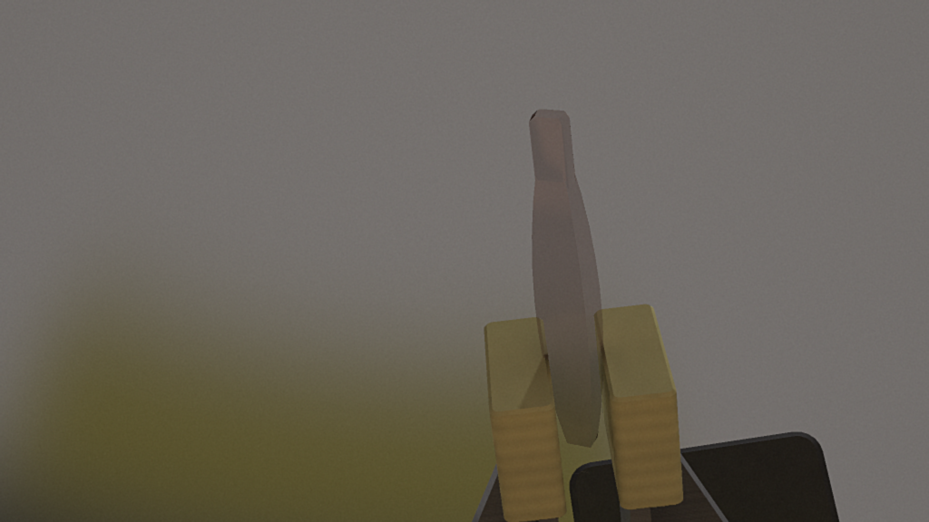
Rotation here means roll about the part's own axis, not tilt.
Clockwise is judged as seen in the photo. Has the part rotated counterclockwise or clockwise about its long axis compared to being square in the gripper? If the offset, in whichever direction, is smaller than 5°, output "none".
clockwise

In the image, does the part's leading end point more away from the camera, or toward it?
toward
